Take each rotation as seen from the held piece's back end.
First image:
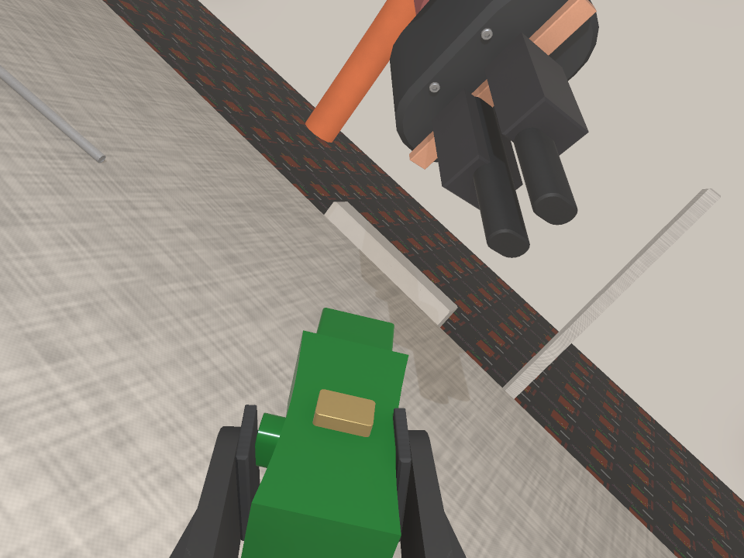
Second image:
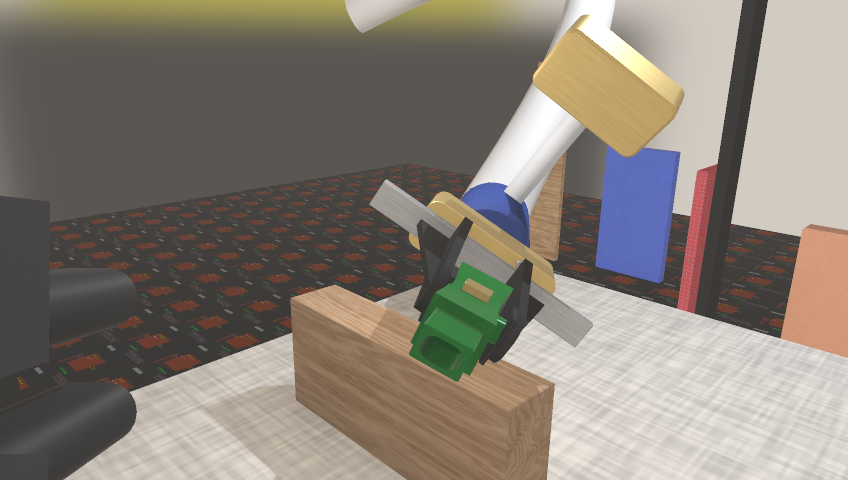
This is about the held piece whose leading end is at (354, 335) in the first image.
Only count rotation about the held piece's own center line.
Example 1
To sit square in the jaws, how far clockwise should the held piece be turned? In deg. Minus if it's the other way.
-9
